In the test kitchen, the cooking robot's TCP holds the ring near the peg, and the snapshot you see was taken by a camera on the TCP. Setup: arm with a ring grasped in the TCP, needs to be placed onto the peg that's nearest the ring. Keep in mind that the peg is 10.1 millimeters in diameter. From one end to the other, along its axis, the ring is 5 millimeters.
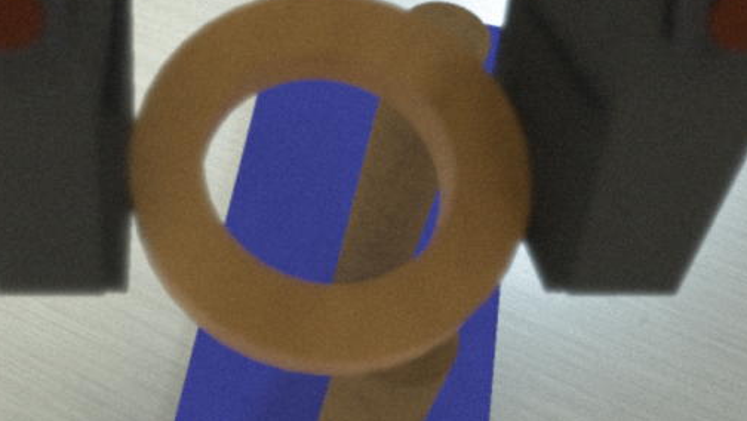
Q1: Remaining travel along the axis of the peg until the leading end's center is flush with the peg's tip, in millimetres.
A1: 17 mm
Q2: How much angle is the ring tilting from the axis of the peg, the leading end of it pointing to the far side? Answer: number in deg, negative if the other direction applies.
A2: 11
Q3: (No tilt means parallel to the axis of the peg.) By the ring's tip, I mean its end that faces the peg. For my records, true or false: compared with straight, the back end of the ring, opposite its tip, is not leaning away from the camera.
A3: True
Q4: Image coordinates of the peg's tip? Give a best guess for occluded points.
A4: [403, 333]
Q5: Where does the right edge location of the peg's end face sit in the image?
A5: [458, 351]
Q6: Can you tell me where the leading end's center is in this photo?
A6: [320, 186]
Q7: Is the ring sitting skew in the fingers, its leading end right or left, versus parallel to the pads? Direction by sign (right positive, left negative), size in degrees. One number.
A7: -1
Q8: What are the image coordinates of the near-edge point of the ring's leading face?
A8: [260, 362]
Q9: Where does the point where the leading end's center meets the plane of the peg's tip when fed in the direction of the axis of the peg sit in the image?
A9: [300, 287]
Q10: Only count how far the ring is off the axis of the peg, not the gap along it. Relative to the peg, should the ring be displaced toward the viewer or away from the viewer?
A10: Toward the viewer
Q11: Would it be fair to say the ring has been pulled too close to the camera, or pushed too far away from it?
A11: pushed
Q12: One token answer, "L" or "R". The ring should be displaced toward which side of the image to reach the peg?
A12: R
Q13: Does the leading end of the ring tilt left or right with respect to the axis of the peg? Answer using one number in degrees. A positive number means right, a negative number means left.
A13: -5
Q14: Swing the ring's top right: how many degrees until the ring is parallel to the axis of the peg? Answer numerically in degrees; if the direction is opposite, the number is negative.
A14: -5
